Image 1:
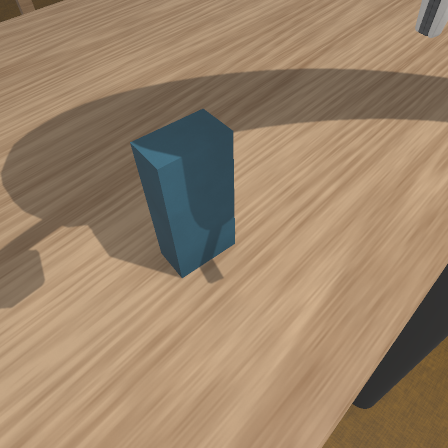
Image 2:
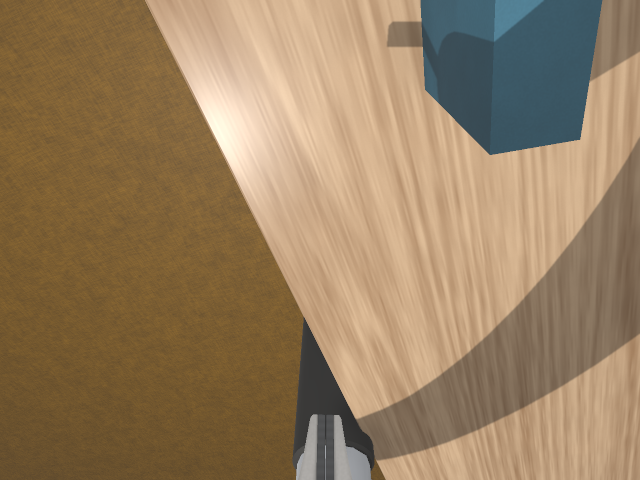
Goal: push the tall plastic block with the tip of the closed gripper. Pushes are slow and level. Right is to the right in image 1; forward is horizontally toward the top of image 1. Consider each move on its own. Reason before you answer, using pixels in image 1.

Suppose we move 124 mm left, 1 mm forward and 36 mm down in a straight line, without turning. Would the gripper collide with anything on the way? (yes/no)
Path of the gripper's tip: (426, 33) to (147, 114)
Height above the table: 177 mm to 142 mm
Nothing is in the way.
Answer: no

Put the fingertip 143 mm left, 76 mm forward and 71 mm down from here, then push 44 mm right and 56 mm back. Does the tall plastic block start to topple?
Center of mass: (191, 201)
Path: (144, 95) to (204, 144)
The push is 107 mm up, and the edge of the base is 17 mm past the center of mass.
Tipping takes table friction over about 0.2, and most tables have more.
Answer: Yes.
